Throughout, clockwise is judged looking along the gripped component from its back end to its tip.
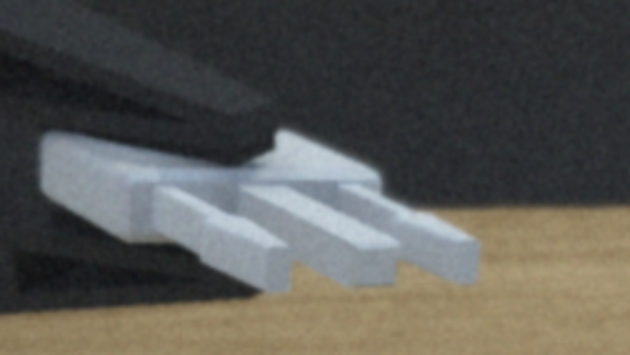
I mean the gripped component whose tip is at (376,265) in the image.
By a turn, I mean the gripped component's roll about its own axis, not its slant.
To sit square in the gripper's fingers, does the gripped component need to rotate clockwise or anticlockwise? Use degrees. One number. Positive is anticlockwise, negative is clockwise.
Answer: -9
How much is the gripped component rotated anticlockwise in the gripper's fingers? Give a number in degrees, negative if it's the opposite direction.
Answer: 9
